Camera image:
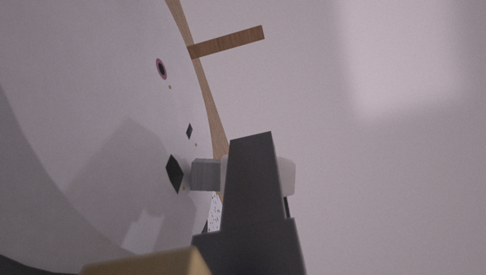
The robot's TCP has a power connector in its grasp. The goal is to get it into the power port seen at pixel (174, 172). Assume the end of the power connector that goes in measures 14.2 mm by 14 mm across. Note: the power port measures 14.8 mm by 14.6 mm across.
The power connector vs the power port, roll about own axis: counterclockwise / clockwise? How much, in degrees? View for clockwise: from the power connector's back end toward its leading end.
Clockwise, 25.2°
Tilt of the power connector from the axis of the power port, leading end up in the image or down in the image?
Up
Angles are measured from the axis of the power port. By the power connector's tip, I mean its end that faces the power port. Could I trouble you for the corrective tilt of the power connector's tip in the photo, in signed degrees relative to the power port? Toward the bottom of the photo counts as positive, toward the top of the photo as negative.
+14.9°
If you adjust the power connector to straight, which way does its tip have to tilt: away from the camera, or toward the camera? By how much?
Away from the camera, 8.5 degrees
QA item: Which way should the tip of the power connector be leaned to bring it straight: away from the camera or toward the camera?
The tip should be leaned 8.5° away from the camera.
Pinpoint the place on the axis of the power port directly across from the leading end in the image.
(180, 171)
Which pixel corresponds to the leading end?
(193, 173)
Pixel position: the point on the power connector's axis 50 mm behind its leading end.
(287, 176)
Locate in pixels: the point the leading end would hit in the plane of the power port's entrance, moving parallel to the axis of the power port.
(188, 174)
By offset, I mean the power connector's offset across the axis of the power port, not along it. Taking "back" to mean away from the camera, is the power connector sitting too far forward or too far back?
too far back
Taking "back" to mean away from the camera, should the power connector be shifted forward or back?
forward
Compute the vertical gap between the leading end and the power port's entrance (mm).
3 mm
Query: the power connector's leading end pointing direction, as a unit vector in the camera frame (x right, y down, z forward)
[-1.00, -0.04, -0.01]
